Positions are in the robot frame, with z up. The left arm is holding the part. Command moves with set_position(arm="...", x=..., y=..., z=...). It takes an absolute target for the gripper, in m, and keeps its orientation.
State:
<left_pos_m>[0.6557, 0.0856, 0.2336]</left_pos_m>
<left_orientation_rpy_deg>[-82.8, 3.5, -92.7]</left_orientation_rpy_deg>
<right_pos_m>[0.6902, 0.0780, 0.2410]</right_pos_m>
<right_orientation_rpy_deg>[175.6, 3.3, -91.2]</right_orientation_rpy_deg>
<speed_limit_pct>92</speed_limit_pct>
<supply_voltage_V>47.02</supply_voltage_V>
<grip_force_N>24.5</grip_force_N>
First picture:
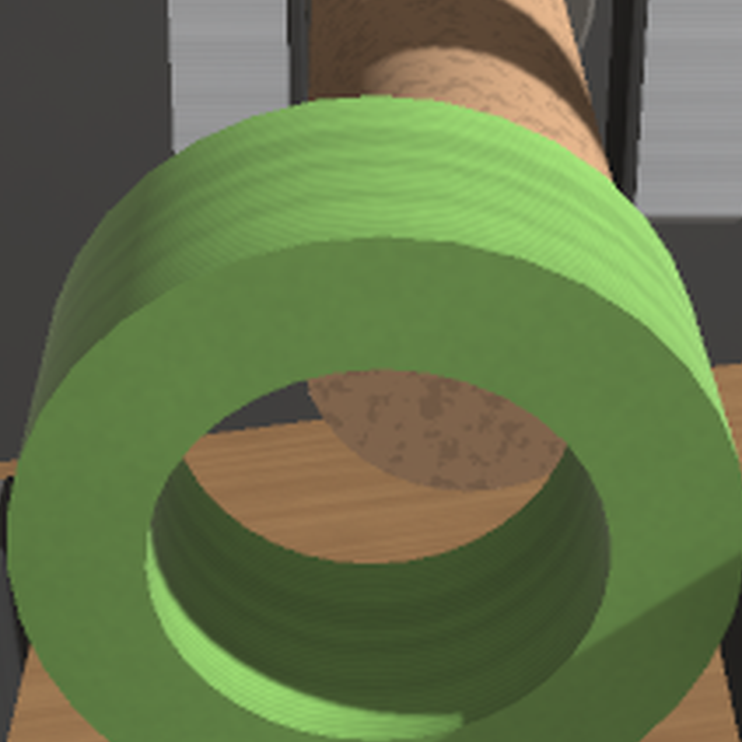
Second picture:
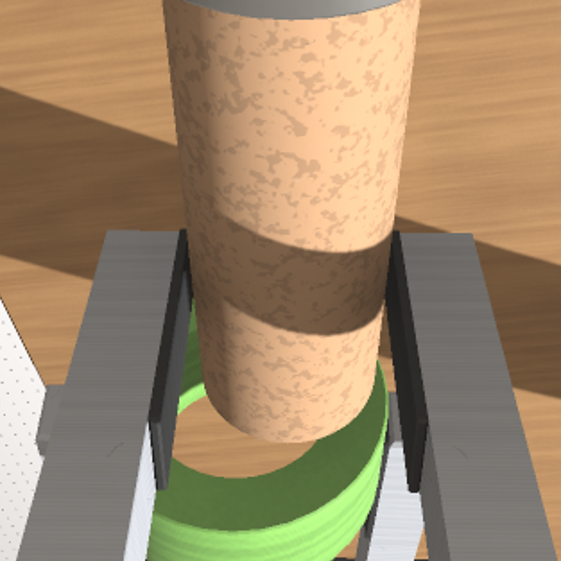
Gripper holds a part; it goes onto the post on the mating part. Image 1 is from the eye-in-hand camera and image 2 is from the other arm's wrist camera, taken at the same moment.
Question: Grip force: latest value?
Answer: 24.5 N
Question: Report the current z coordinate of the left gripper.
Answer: 0.2336 m
